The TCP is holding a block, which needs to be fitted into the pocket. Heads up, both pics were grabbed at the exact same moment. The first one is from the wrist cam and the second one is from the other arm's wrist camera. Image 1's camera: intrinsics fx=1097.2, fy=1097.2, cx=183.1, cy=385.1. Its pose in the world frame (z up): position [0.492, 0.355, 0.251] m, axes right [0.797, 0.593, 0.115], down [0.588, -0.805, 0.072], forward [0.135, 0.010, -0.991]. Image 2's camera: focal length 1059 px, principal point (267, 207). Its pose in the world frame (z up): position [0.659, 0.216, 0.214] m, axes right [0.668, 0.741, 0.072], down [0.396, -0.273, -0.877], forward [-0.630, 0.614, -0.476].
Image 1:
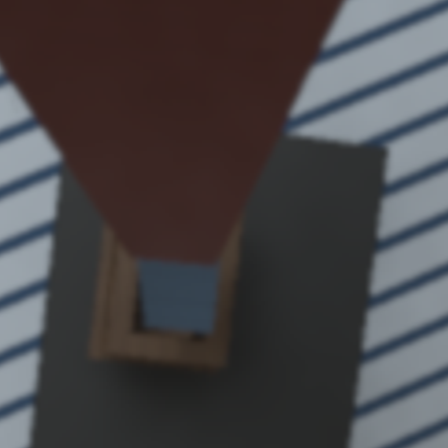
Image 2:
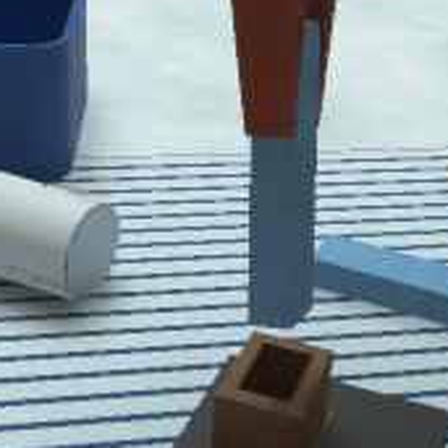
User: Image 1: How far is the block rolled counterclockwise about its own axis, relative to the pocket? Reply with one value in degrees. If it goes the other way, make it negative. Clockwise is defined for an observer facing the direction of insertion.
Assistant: 0
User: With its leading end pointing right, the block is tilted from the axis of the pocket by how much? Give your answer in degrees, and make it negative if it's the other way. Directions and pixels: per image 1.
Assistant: +6
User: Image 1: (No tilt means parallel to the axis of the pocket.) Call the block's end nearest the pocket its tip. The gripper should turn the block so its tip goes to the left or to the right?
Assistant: So the tip goes to the left.
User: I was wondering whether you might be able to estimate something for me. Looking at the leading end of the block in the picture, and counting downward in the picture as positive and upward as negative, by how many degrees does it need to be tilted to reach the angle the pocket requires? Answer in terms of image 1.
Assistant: -16°
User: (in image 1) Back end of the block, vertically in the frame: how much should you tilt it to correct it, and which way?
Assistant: 16°, down
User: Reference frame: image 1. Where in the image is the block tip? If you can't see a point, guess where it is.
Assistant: (184, 277)
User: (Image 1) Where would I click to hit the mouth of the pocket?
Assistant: (174, 279)
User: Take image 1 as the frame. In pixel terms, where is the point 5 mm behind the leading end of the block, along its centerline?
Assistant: (185, 268)
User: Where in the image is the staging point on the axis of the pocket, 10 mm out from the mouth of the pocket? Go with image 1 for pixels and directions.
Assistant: (181, 278)
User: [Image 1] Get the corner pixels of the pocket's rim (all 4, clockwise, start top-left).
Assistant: (144, 216), (219, 226), (205, 342), (130, 333)
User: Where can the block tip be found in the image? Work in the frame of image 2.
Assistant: (281, 317)
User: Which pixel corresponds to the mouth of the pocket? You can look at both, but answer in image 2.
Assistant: (276, 371)
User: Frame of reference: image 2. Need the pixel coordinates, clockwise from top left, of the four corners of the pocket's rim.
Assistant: (263, 342), (314, 354), (290, 402), (236, 388)
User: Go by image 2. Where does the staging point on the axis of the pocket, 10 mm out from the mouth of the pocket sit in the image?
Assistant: (279, 339)
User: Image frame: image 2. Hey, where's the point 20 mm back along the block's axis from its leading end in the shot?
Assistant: (282, 239)
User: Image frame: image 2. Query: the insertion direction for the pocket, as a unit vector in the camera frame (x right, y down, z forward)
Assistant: [-0.07, 0.88, 0.48]
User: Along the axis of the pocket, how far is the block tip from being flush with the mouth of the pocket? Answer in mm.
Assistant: 16.6 mm
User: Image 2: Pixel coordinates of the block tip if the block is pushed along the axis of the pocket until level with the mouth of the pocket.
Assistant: (276, 371)
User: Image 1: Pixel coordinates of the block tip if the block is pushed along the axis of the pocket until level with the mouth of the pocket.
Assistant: (174, 279)
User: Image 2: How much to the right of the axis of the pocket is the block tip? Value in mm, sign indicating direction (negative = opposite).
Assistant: -0.1
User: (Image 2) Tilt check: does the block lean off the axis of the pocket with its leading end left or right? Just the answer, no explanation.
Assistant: Right
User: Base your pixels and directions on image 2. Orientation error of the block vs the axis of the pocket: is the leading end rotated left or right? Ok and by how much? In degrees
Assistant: 4° right
